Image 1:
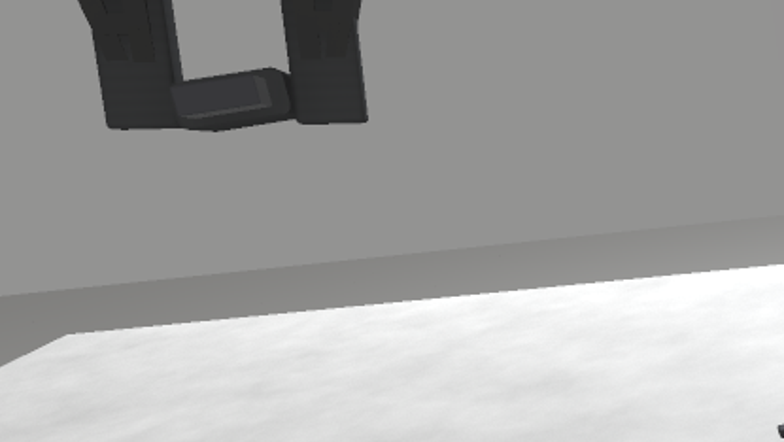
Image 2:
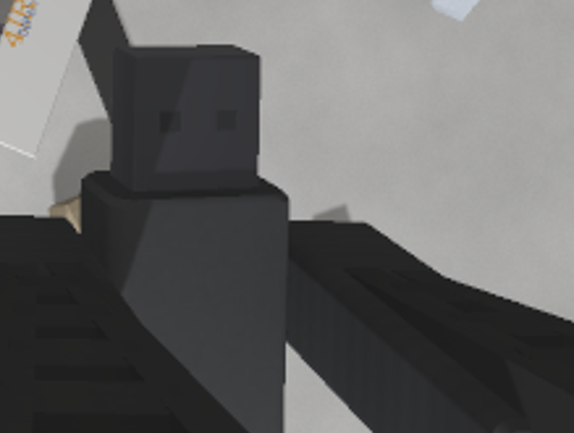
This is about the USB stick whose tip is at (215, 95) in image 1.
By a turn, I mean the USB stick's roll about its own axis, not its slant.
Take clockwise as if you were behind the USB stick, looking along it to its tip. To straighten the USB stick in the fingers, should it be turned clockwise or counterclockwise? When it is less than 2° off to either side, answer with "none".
counterclockwise
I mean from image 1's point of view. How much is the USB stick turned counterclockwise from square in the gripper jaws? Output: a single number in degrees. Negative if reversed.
8
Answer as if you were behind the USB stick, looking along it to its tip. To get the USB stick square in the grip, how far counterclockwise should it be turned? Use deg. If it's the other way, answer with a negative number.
8
